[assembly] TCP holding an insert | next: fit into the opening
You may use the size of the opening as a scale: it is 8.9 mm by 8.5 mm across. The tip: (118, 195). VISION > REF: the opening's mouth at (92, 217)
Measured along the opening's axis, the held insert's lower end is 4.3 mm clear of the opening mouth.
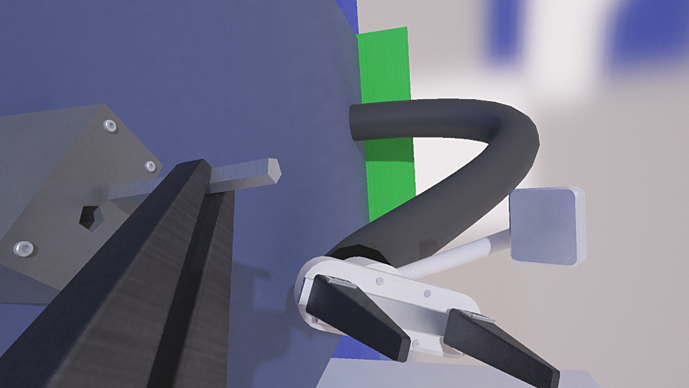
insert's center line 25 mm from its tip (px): (176, 185)
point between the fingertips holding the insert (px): (208, 175)
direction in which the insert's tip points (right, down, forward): [-0.94, 0.12, 0.31]
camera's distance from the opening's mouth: 14.3 cm
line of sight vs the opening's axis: 41°
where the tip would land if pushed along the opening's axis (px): (107, 196)
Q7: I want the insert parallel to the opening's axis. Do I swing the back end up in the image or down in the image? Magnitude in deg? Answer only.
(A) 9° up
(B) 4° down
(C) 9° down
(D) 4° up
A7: B
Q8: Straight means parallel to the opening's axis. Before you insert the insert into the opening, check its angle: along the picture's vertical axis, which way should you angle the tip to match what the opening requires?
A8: Up
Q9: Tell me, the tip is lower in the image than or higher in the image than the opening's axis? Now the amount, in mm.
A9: 7 mm higher
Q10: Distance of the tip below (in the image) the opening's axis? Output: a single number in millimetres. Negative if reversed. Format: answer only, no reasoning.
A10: -7
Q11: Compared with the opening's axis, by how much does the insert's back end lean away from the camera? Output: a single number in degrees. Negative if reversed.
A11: -5
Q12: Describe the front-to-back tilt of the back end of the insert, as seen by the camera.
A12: Leaning toward the camera
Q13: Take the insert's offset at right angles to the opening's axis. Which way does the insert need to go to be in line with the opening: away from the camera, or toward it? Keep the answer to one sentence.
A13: It needs to go toward the camera.
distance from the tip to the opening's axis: 9 mm
